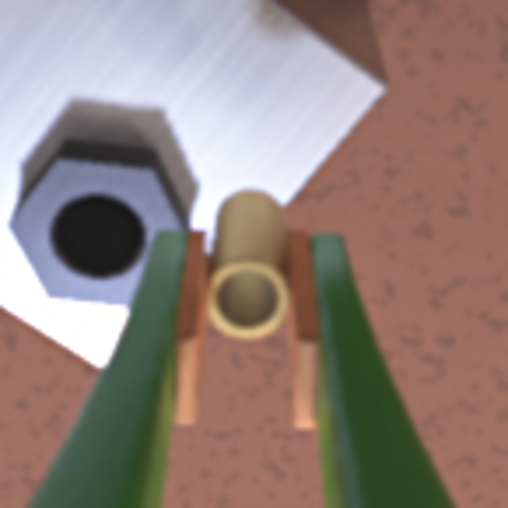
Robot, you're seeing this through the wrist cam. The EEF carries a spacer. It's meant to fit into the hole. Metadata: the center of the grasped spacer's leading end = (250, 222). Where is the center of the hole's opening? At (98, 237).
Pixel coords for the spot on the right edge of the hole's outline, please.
(141, 242)

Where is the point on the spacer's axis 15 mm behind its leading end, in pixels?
(247, 285)

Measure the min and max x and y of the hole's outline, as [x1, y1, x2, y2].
[54, 198, 142, 275]

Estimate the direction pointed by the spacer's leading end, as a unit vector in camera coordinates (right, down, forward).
[0.00, -0.20, 0.98]

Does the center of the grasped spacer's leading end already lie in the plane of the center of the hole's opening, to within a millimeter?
No

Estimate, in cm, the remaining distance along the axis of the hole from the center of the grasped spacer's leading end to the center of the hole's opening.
1.2 cm

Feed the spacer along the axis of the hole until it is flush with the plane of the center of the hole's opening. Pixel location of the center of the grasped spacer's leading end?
(251, 169)

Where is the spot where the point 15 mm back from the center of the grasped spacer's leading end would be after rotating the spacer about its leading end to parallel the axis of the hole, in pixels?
(249, 306)

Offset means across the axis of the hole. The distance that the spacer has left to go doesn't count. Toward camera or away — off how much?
11 mm toward the camera.

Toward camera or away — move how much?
11 mm away from the camera.

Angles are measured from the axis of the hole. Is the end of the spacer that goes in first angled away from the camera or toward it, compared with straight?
away

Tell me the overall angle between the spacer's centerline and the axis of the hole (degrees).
8°
